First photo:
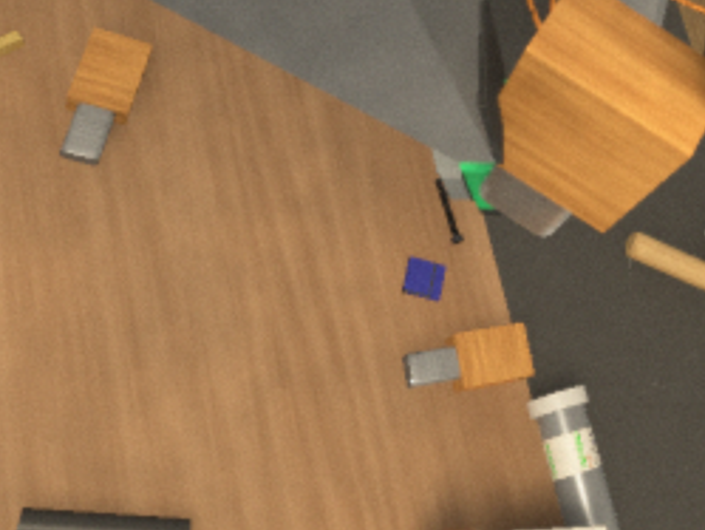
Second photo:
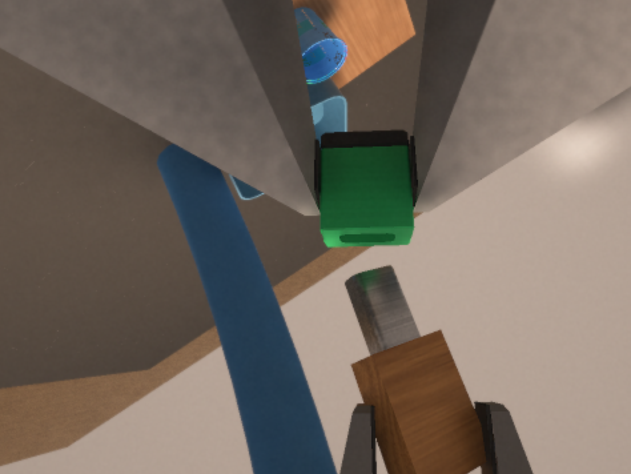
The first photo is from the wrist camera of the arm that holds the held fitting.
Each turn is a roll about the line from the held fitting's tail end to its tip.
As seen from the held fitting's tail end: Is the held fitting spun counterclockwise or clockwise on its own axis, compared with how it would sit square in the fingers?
clockwise

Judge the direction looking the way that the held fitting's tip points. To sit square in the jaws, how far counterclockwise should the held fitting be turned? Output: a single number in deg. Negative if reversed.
30

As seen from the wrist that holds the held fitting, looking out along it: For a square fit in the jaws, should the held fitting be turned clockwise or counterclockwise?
counterclockwise
